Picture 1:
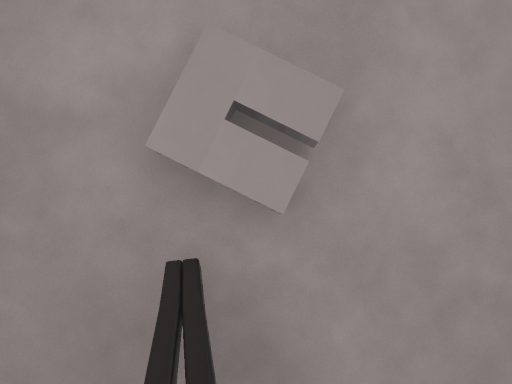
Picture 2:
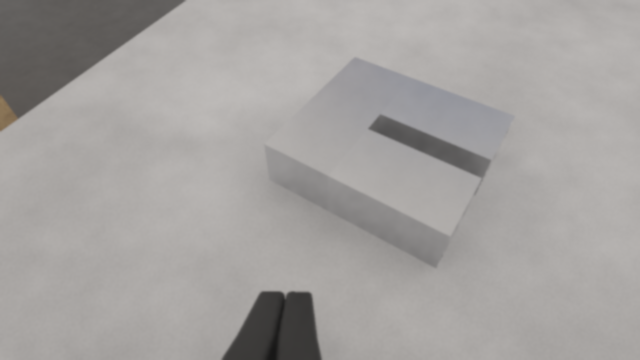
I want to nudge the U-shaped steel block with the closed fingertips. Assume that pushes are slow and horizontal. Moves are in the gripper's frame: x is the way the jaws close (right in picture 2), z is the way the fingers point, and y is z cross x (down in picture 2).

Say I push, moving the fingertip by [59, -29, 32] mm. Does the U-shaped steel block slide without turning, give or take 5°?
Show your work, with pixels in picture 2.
The push goes from [285, 307] to [449, 199].
In picture 2, it goes mostly right.
The center of mass is at [386, 147].
The push's line passes below the center of mass.
Pushing right, below the center of mass, turns it counterclockwise.
Answer: No

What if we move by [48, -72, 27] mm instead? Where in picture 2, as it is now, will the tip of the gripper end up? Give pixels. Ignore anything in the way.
[426, 80]
